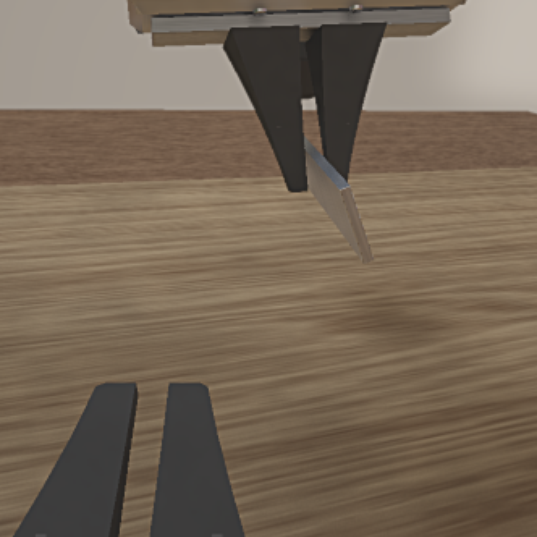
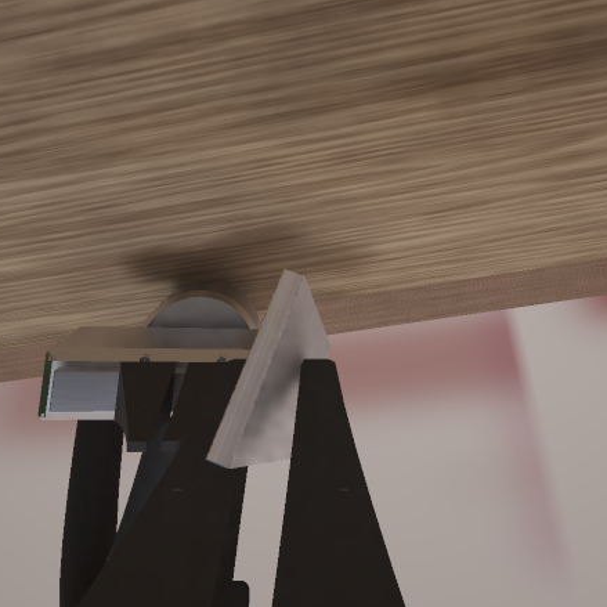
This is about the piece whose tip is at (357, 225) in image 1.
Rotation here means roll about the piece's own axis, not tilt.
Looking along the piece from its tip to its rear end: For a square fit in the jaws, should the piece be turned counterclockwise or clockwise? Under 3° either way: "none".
Clockwise
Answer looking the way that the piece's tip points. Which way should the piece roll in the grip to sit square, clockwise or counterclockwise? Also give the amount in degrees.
Counterclockwise, 18°
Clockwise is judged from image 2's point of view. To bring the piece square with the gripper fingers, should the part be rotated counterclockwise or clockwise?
Counterclockwise
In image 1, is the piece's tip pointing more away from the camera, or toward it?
Toward
